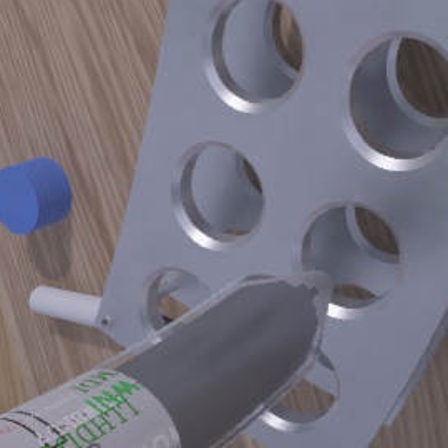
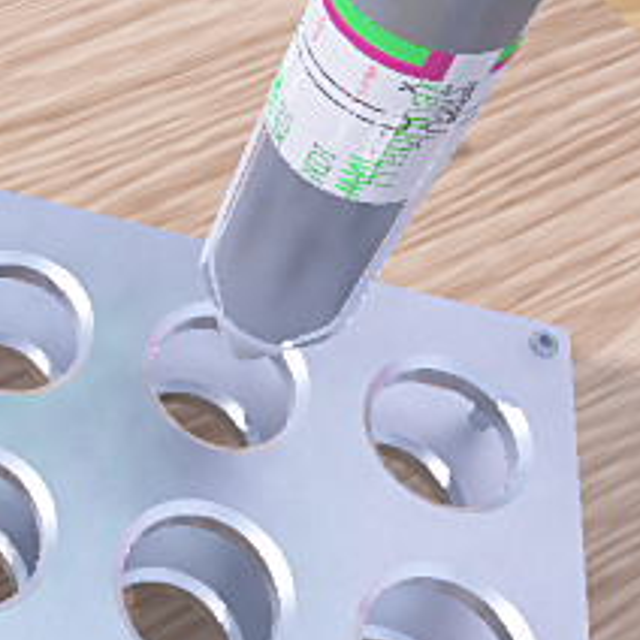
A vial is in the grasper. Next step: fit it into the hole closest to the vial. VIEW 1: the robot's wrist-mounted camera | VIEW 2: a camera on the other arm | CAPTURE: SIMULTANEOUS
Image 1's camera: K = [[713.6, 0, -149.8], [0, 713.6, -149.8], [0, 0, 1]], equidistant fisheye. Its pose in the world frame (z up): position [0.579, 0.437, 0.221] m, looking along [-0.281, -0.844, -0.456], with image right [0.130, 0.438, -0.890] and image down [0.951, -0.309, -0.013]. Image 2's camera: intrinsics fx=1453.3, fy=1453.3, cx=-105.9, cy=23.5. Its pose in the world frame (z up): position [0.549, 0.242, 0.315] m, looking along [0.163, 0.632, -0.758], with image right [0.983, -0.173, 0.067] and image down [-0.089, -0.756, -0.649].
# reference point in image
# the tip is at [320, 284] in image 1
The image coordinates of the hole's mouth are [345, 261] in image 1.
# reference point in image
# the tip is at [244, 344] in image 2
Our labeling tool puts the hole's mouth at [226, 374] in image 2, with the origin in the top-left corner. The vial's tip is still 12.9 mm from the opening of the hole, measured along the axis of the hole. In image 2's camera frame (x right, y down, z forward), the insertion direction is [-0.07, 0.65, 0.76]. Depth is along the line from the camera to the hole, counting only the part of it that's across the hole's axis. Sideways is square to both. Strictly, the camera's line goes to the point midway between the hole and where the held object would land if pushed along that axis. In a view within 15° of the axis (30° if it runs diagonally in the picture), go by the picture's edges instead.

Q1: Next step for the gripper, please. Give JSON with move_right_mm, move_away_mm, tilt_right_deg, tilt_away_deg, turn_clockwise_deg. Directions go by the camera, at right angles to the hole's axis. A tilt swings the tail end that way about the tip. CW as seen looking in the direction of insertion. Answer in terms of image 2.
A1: {"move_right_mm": -0.3, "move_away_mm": 0.3, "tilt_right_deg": 0, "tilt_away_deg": 0, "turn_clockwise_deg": 0}
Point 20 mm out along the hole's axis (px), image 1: [307, 297]
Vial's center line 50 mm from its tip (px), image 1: [189, 390]
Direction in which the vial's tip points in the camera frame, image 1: [0.89, 0.01, 0.46]
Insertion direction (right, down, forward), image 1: [0.89, 0.01, 0.46]
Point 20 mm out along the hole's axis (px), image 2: [252, 324]
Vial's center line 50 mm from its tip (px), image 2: [321, 195]
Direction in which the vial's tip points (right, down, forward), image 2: [-0.07, 0.65, 0.76]
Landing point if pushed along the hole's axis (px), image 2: [227, 376]
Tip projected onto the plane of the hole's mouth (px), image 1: [344, 261]
